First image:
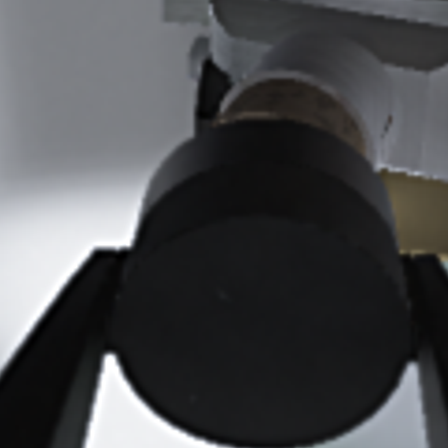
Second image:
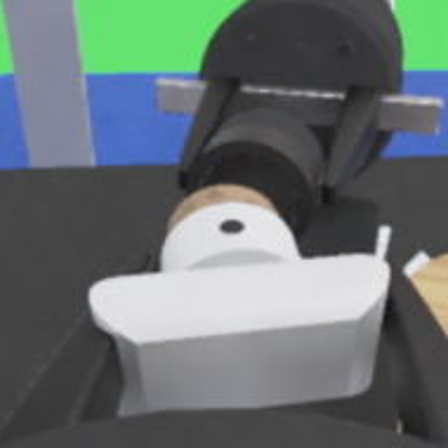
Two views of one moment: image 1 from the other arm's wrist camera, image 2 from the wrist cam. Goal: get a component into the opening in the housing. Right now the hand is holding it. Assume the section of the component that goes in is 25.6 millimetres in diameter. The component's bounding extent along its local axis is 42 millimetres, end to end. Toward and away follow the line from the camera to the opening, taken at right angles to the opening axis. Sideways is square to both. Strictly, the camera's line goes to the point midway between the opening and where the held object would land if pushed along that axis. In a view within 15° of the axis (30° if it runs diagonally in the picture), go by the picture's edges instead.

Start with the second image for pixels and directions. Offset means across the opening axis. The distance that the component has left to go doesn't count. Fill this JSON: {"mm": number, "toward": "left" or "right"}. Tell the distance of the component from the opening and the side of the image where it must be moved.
{"mm": 2, "toward": "right"}
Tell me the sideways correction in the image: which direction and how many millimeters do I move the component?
Right, 2 mm
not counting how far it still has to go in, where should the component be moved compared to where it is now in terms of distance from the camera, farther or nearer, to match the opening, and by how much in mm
farther, 5 mm
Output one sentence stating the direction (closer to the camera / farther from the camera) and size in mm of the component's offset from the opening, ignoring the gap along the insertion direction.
The component is 5 mm closer to the camera.
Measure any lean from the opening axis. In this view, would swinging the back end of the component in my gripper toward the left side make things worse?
No
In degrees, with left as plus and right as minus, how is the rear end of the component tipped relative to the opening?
-21°
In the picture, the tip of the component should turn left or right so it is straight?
right
